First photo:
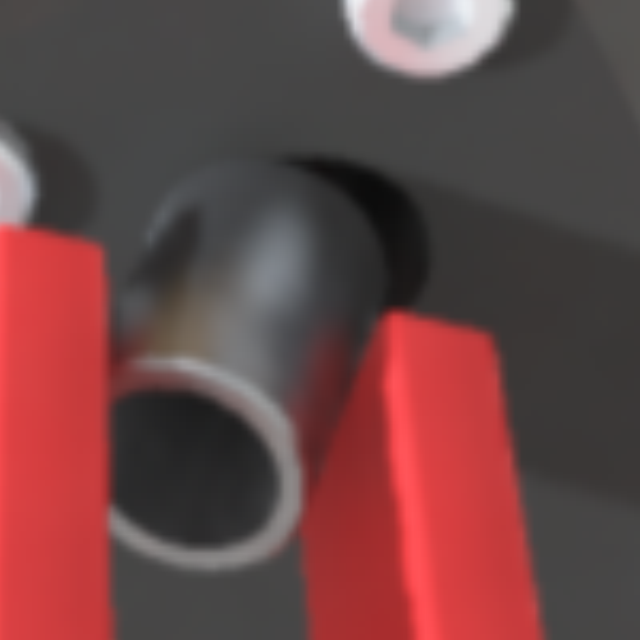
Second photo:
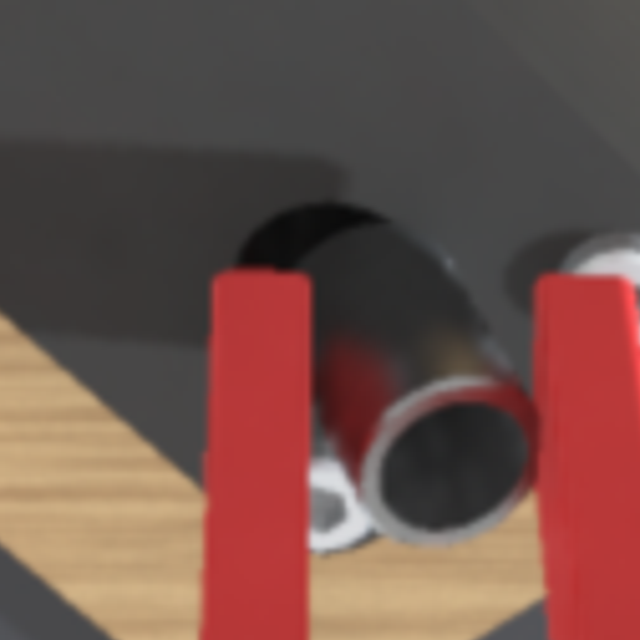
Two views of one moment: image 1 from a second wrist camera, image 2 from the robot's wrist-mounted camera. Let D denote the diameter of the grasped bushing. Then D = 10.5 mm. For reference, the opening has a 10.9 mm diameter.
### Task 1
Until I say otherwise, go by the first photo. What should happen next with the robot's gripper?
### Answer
Tilt the grasped bushing's tail end 16 degrees to the right and 3 degrees away from the viewer, pivoting on its leading end. Shift the grasped bushing 2 mm to the right and 1 mm away from the viewer. Then slide it straight in.
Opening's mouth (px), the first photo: (310, 255)
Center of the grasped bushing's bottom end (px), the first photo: (268, 260)
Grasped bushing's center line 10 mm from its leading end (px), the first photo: (212, 398)
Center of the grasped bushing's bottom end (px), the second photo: (367, 304)
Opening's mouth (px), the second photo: (328, 280)
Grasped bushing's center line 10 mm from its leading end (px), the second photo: (424, 412)
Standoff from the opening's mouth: 2 mm
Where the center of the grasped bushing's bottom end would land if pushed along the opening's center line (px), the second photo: (366, 286)
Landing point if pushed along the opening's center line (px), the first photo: (267, 237)
